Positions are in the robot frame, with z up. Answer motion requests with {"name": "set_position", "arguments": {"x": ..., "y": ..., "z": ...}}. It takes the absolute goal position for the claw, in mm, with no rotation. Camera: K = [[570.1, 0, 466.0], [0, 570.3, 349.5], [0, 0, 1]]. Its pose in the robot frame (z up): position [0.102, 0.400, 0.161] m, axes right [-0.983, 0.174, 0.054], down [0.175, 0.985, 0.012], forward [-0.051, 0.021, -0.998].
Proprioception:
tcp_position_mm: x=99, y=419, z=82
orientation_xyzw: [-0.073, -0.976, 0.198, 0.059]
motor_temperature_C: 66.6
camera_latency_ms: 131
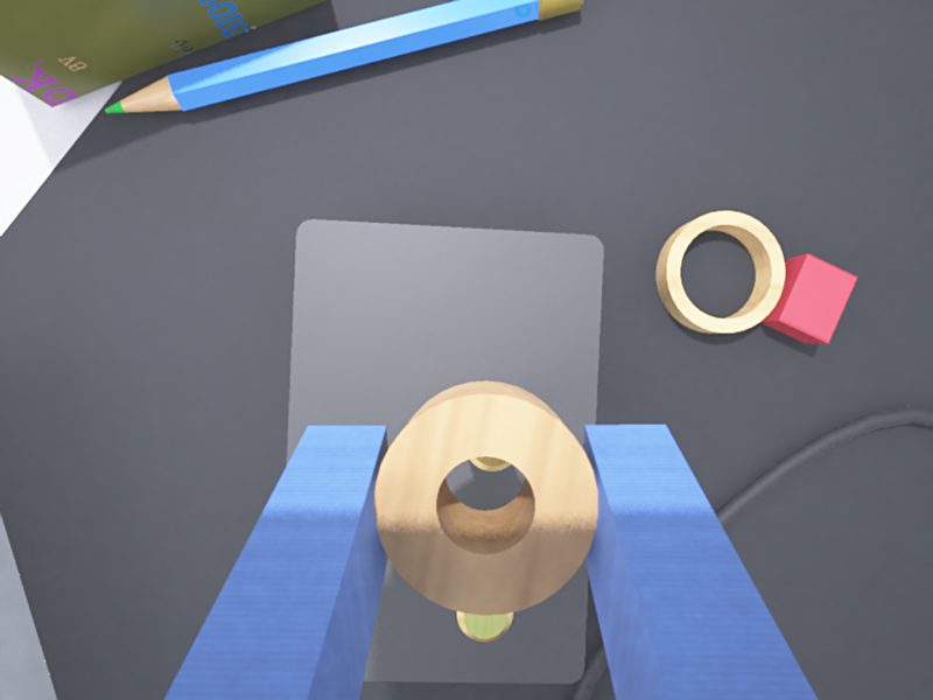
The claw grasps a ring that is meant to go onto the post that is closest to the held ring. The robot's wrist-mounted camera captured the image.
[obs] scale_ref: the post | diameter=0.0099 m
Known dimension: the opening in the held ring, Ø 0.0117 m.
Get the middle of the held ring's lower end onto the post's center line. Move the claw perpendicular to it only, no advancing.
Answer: {"name": "set_position", "arguments": {"x": 96, "y": 419, "z": 82}}
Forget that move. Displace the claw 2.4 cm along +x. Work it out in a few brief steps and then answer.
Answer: Now at x=99, y=419, z=82
Move by x=24, y=0, z=0
x: 99 + 24 = 123
y: 419 + 0 = 419
z: 82 + 0 = 82
=> {"name": "set_position", "arguments": {"x": 123, "y": 419, "z": 82}}
